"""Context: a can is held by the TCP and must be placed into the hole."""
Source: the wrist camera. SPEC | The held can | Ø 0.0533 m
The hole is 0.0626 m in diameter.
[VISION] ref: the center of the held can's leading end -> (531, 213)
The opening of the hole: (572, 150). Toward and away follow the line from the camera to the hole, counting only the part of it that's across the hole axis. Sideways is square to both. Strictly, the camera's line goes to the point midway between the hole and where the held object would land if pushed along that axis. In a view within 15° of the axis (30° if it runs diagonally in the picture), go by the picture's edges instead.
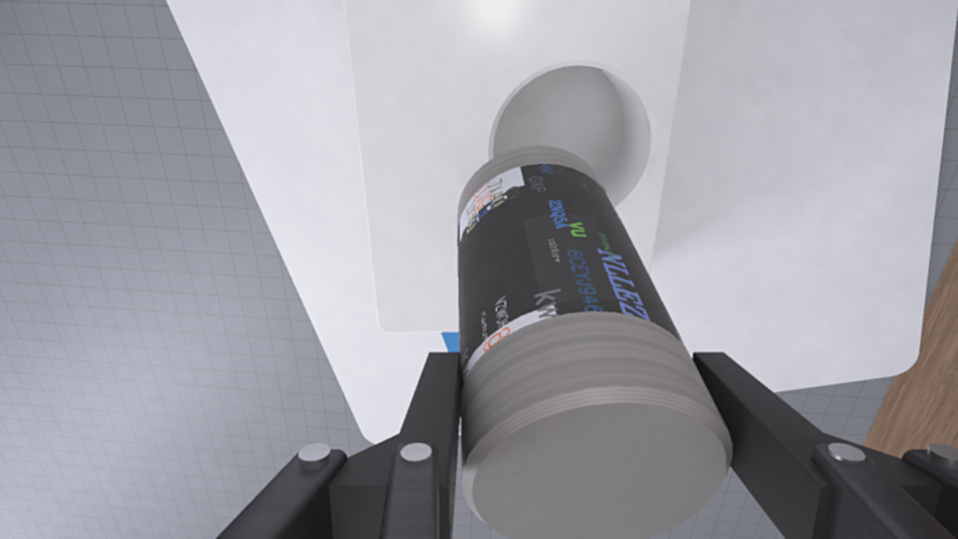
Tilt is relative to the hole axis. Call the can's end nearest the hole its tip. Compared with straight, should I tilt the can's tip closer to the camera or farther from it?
Farther from the camera.
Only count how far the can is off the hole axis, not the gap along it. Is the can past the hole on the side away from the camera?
Yes
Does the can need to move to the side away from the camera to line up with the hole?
No
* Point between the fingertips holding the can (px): (575, 381)
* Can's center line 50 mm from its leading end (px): (552, 301)
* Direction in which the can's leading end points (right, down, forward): [-0.04, -0.58, 0.81]
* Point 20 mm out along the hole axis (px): (583, 164)
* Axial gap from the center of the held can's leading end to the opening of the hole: 0.027 m
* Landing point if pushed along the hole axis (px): (523, 190)
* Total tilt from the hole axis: 9 degrees
